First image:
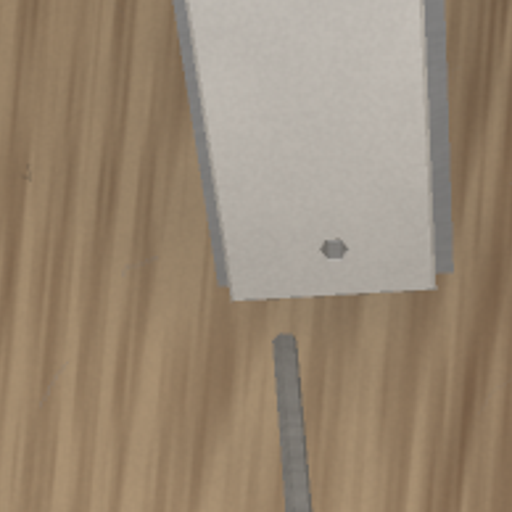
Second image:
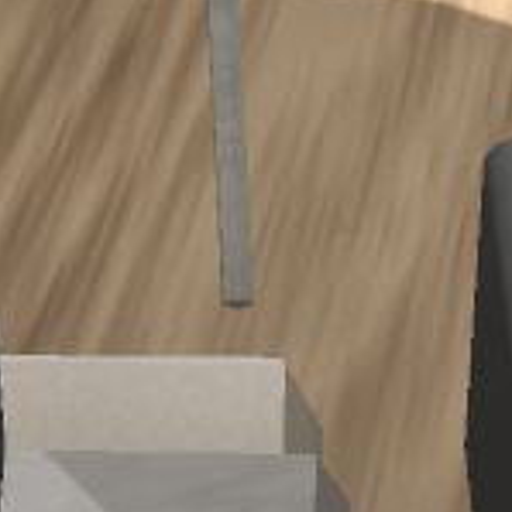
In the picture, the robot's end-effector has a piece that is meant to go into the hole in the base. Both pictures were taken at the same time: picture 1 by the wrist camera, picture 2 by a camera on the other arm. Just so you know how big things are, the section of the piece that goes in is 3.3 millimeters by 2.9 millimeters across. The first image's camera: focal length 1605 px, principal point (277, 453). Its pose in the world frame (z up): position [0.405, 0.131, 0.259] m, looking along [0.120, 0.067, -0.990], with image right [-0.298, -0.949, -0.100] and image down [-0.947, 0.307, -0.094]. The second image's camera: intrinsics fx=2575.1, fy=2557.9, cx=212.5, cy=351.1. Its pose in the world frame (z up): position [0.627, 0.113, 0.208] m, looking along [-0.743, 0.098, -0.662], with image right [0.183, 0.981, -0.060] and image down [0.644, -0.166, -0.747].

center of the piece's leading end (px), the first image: (284, 340)
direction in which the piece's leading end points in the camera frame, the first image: [-0.06, -0.76, 0.64]
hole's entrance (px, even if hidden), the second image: (156, 411)
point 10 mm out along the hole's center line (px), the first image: (333, 296)
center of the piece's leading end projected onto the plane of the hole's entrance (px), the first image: (287, 289)
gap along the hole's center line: 10.9 mm
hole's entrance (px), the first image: (333, 250)

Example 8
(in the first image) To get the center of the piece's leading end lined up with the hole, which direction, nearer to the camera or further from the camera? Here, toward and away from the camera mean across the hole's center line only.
nearer

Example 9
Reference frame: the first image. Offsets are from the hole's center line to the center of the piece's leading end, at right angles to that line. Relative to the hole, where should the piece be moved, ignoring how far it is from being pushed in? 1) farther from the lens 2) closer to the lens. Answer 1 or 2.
2

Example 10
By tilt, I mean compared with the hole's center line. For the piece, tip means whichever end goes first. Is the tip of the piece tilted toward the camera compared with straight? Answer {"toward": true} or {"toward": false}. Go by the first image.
{"toward": true}

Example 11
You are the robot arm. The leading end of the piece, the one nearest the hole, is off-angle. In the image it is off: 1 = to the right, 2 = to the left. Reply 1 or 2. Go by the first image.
2

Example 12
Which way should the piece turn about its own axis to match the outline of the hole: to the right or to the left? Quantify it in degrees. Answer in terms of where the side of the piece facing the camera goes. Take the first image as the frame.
Hard to tell from this view: probably between 26° left and 5° right. A closer look or another angle would help.
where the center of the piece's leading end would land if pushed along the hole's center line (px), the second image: (236, 419)
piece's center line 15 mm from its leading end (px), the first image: (291, 426)
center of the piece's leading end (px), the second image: (238, 304)
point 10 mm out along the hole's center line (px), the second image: (158, 304)
